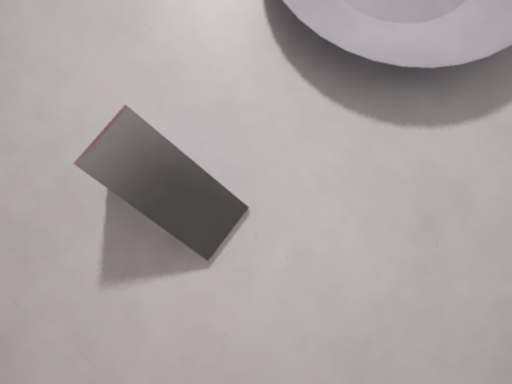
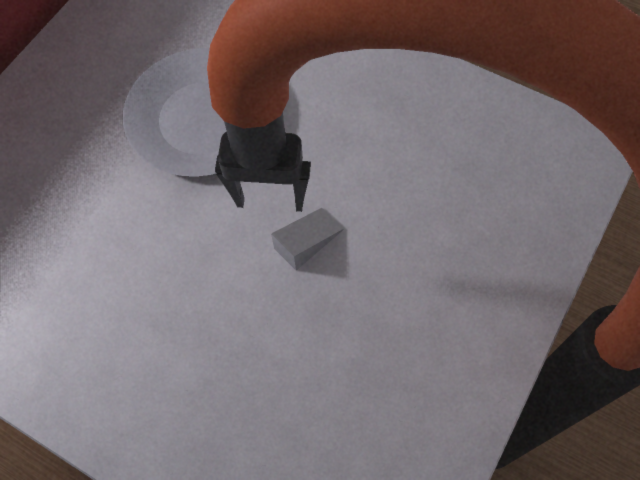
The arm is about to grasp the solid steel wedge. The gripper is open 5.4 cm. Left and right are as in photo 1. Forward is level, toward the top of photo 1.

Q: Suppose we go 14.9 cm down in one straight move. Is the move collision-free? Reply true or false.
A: false
